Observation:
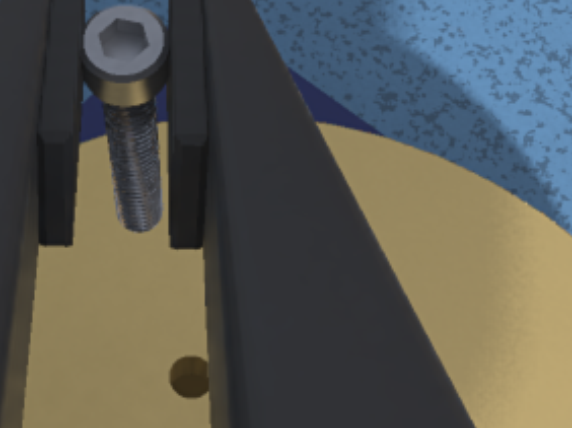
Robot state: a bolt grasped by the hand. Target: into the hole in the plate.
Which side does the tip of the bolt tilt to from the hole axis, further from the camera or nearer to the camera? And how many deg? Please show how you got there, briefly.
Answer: If it were straight, the bolt would be seen about 28° from end-on
It's seen about 24° from end-on
Its top leans 28 - 24 = 4° nearer to the camera, so its tip points further from the camera
So: Further, 4°
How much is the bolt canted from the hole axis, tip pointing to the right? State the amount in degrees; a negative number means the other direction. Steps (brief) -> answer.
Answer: Tip at (139, 212)
20 mm back along its center line: (129, 100)
If it were straight, that would be at (136, 80)
The difference has a component of 6.8 px to the left
At about 13.72 px/mm, that's 6.8 / 13.72 = 0.5 mm
Its top leans asin(0.5 / 20) = 1° that way, so its tip points to the right
So: 1
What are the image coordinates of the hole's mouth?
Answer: (191, 376)
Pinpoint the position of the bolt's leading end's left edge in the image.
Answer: (116, 212)
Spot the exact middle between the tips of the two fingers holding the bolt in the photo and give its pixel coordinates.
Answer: (126, 17)
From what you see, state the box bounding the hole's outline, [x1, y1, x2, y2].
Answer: [168, 355, 213, 398]
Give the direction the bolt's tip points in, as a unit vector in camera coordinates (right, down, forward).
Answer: [0.04, 0.55, 0.83]
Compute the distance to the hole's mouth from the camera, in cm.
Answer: 15.3 cm
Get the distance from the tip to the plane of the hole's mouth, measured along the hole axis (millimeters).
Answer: 34.3 mm
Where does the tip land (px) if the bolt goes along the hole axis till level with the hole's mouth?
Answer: (143, 372)
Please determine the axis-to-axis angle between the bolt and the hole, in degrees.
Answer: 5°
